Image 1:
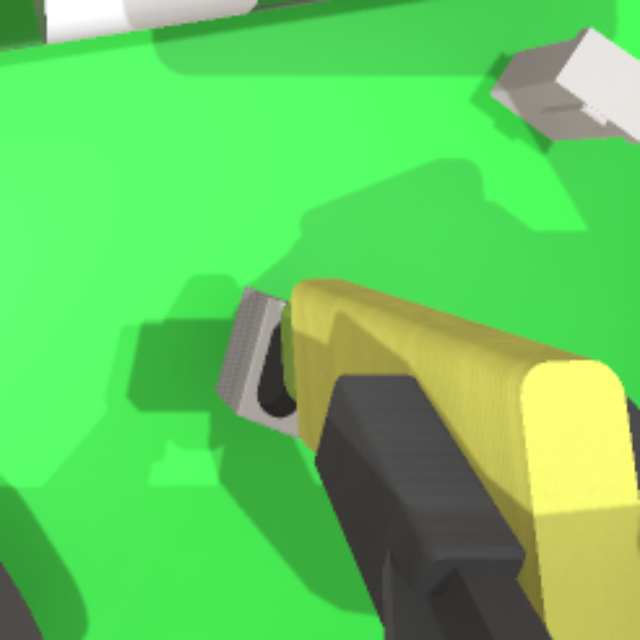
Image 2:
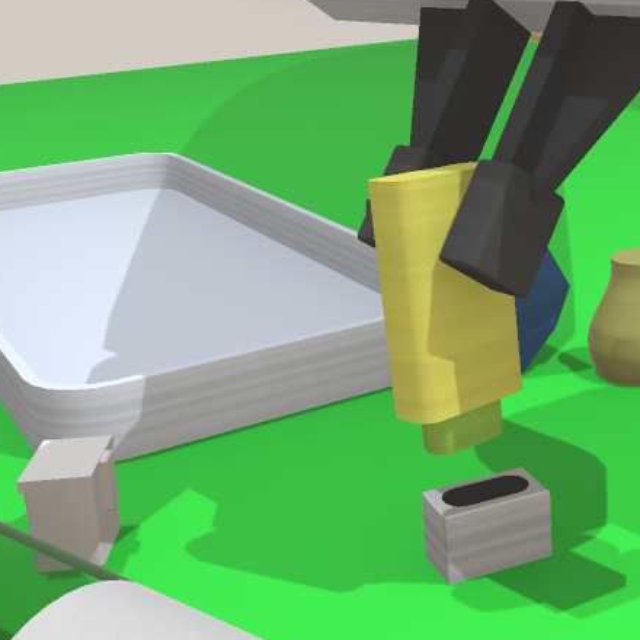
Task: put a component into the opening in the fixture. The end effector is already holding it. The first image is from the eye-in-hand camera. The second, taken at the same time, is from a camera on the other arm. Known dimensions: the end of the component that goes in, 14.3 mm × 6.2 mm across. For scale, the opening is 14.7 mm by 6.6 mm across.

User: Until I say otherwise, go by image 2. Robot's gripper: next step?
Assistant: Tilt the component's tail end 2.9° right and 6.5° closer to the camera, pivoting on its leading end. Roll it 20.0° clockwise, as seen from its tail end. Shift the component 2.9 mm right and 4.9 mm farther from the camera. Then guide it straight in.
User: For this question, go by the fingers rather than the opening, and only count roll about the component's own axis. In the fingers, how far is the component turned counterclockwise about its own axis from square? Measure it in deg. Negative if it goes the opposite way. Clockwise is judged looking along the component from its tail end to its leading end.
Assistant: -0.1
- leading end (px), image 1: (302, 348)
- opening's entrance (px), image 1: (285, 367)
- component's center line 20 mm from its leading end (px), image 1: (399, 401)
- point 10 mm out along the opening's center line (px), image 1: (313, 388)
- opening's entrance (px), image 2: (485, 490)
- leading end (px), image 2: (464, 441)
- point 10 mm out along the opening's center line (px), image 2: (483, 433)
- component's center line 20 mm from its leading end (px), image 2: (451, 314)
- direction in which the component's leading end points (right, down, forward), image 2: [0.09, 0.98, 0.17]
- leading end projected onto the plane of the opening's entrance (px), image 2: (468, 506)
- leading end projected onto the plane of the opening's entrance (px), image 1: (271, 330)
